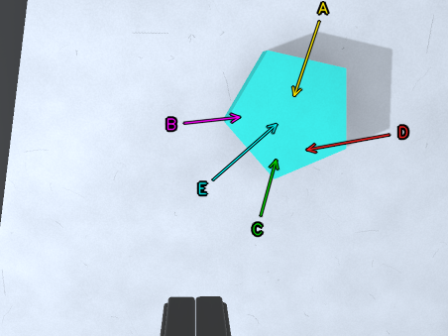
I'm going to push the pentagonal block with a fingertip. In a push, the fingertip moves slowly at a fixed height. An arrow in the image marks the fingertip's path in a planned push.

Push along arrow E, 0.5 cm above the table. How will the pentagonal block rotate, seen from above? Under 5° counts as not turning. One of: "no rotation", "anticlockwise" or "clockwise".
no rotation
